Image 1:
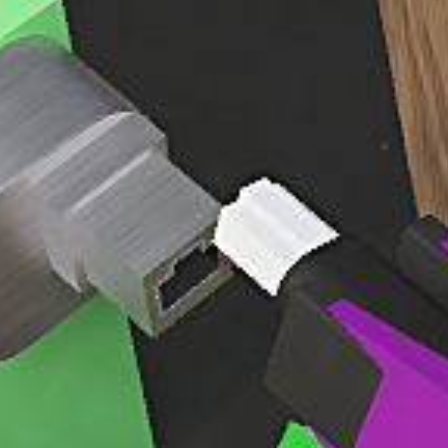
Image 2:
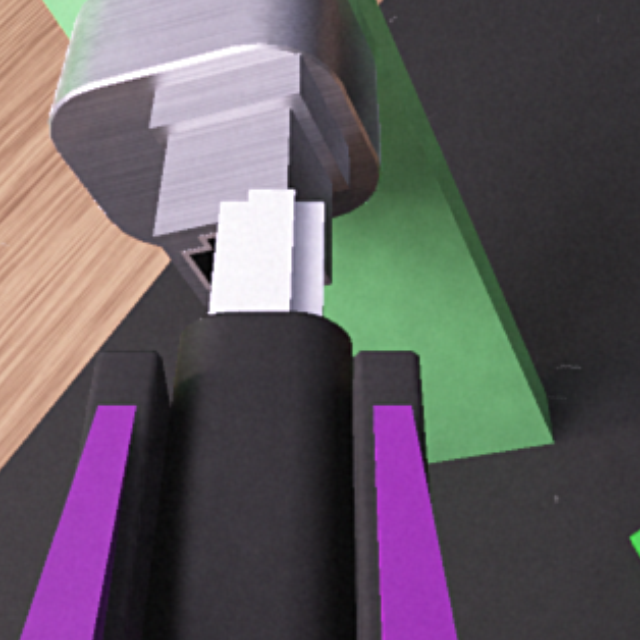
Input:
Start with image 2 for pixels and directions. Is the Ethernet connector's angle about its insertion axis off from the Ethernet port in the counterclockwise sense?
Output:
No.
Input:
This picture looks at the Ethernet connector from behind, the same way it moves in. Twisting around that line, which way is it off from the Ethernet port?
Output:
Clockwise.
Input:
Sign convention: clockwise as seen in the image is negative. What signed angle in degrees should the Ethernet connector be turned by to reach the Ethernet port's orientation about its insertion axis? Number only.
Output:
19
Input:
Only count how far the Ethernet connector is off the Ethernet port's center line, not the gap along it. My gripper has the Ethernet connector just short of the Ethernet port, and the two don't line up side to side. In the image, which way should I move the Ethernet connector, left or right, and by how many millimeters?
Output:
Left, 3.1 mm
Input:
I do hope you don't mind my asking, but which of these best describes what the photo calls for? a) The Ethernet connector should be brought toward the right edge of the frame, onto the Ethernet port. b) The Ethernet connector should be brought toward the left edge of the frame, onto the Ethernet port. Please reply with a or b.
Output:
b
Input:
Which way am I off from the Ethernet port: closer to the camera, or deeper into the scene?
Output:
Closer to the camera.
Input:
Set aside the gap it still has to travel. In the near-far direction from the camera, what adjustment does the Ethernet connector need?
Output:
Move it farther from the camera.
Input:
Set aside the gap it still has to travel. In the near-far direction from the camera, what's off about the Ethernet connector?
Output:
It's too near the camera.
